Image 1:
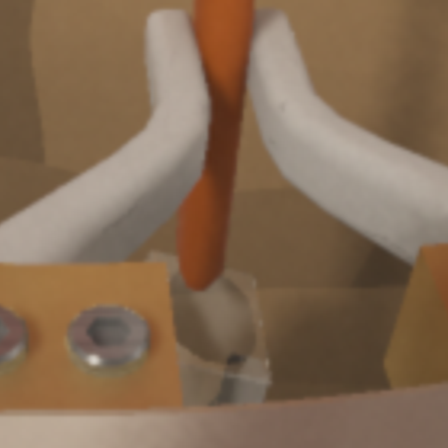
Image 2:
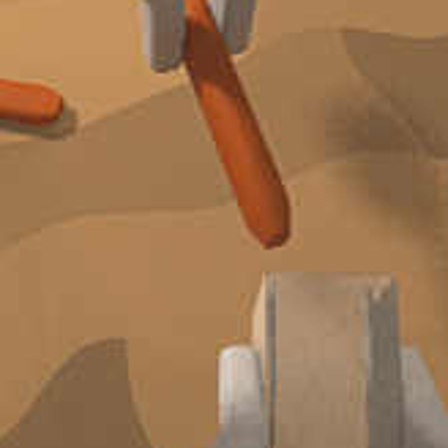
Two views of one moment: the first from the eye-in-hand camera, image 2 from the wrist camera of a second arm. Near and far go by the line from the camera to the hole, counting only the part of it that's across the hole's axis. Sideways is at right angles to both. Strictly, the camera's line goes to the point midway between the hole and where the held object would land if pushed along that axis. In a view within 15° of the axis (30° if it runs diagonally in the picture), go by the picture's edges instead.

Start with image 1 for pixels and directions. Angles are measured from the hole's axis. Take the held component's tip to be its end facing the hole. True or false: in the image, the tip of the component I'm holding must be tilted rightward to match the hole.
False
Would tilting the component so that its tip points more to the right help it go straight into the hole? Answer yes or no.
no
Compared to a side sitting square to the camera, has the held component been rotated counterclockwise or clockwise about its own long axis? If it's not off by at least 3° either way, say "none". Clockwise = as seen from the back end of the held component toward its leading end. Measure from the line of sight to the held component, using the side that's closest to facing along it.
counterclockwise
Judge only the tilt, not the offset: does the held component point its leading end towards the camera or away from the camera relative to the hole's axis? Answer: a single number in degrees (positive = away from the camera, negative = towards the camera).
+9.6
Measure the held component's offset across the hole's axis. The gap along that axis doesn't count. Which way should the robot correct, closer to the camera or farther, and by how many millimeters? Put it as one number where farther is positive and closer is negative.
+3.2 mm
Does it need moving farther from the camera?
Yes.
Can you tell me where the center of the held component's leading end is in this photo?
[197, 274]
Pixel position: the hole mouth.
[210, 314]
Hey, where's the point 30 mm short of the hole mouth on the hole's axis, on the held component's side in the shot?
[309, 160]
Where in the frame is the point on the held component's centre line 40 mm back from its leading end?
[222, 21]
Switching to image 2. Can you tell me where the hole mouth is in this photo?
[318, 295]
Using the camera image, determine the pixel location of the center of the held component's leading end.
[278, 240]
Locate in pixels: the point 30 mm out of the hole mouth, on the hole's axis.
[311, 104]
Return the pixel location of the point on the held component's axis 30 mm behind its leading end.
[208, 64]
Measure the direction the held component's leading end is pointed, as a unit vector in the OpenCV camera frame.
[0.33, 0.88, -0.34]
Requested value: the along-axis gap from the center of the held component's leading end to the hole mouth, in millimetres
7.7 mm
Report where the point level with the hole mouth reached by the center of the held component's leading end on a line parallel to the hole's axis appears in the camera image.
[279, 293]
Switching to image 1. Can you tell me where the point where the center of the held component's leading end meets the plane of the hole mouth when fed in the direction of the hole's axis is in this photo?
[174, 309]
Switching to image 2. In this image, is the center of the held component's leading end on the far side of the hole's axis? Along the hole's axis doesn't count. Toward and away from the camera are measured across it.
no
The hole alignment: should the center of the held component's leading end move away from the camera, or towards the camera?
away
